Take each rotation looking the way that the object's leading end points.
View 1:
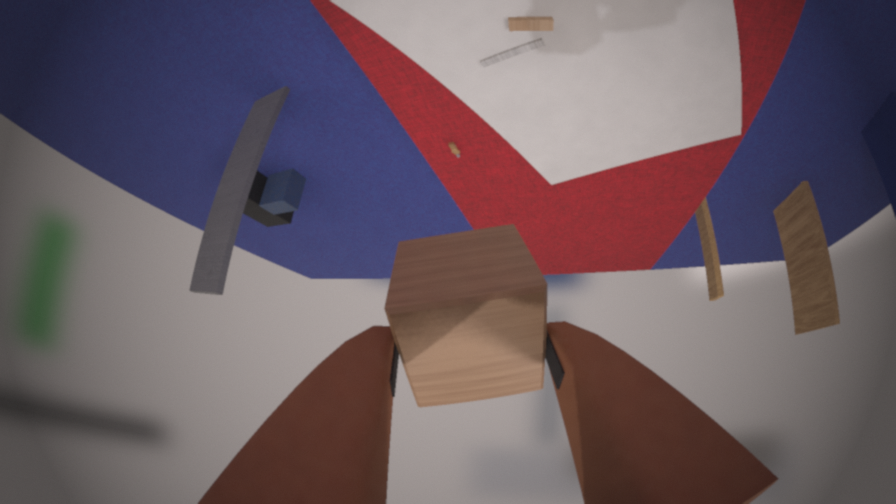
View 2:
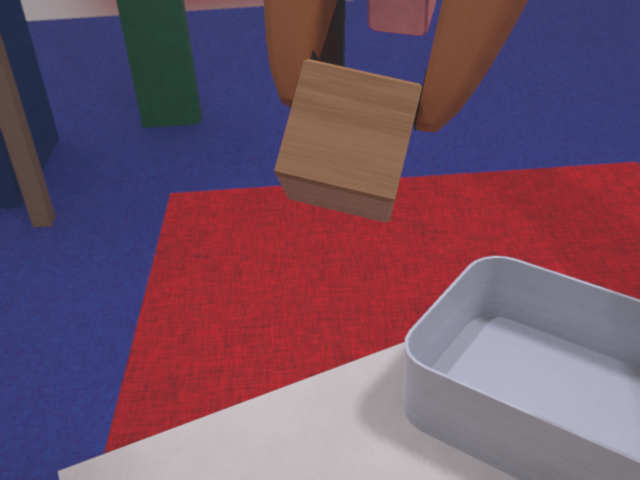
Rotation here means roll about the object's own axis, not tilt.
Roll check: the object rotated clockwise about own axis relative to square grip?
no
